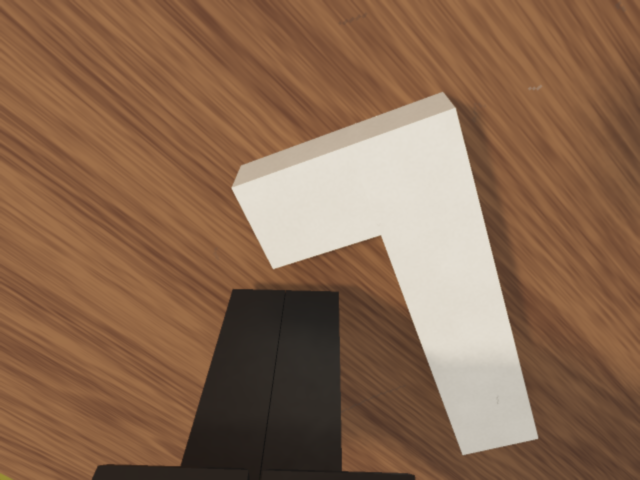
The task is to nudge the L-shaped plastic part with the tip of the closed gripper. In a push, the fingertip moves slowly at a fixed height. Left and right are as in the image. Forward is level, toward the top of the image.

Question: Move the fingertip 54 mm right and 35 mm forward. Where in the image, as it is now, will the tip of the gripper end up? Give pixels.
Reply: (514, 209)

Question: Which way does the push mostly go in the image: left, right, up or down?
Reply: right

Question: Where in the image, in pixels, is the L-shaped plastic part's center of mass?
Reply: (427, 282)

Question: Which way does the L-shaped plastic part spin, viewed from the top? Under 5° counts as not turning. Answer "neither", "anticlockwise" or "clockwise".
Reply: clockwise
